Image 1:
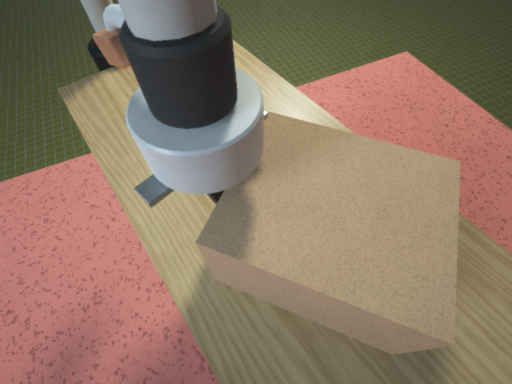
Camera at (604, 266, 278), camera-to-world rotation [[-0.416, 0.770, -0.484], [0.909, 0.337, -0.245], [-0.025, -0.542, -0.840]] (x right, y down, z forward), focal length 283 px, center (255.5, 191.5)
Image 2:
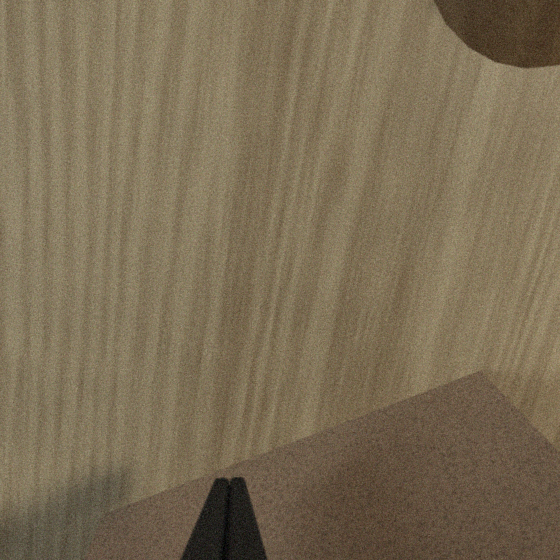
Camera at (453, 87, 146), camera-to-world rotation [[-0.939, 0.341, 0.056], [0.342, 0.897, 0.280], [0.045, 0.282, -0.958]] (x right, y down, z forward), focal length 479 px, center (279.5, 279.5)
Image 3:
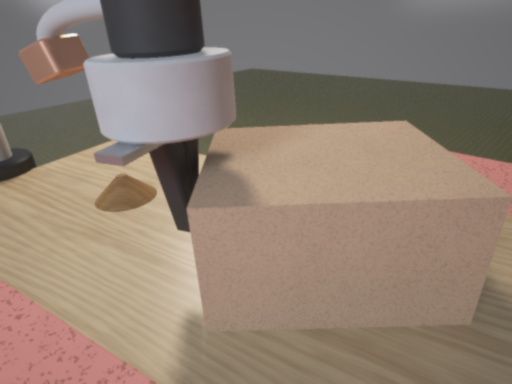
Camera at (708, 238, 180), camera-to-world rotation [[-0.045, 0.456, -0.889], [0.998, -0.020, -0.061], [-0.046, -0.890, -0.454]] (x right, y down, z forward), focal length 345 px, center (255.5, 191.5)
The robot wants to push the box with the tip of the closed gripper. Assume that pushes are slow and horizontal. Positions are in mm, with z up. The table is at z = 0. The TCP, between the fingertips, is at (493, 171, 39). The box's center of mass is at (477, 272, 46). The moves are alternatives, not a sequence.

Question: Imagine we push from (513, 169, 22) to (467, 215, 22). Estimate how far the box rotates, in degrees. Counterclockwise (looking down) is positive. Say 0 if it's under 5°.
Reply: -17

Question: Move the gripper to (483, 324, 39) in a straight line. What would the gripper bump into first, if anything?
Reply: The box

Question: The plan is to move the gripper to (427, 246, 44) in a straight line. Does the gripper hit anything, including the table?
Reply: Yes.

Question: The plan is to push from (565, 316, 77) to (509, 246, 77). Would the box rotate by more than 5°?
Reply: Yes.
